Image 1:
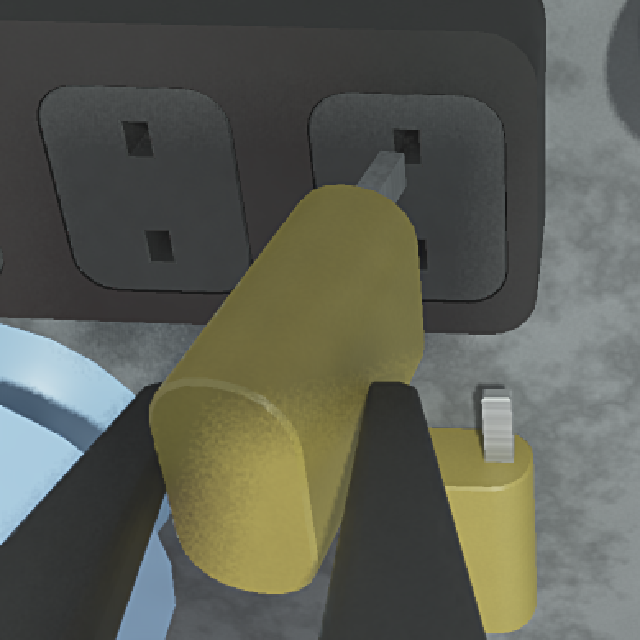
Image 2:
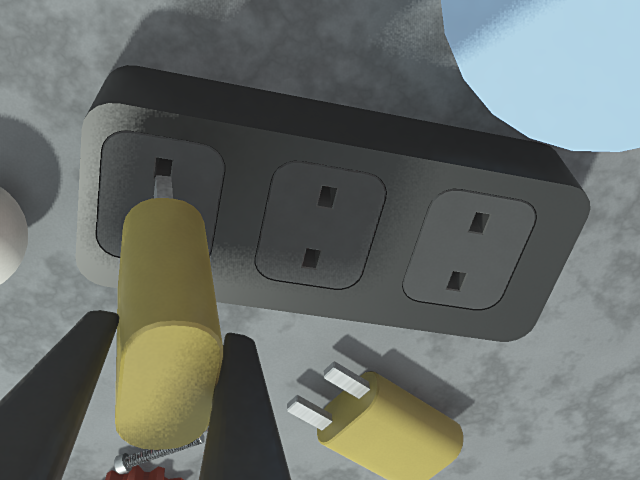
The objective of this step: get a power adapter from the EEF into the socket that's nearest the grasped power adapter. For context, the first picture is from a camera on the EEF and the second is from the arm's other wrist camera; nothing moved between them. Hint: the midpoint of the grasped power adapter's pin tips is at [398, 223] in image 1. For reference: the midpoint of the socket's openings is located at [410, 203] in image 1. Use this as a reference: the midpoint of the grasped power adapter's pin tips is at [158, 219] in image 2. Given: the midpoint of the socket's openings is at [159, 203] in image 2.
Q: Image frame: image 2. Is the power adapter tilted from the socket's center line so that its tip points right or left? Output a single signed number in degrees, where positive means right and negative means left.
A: -9.2
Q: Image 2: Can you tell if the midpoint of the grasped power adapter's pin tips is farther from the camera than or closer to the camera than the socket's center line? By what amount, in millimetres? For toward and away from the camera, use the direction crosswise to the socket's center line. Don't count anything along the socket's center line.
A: 0.4 mm farther
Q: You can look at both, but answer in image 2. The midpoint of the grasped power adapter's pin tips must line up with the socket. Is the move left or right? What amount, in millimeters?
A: 0.9 mm left
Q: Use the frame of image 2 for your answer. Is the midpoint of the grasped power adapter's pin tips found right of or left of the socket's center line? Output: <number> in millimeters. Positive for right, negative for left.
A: 0.9
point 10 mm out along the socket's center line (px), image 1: [401, 233]
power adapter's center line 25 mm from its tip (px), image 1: [347, 307]
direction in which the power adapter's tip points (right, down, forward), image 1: [0.22, -0.54, 0.81]
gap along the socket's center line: 7.6 mm
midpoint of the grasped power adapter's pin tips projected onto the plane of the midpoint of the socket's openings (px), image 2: [161, 205]
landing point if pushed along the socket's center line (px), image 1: [405, 200]
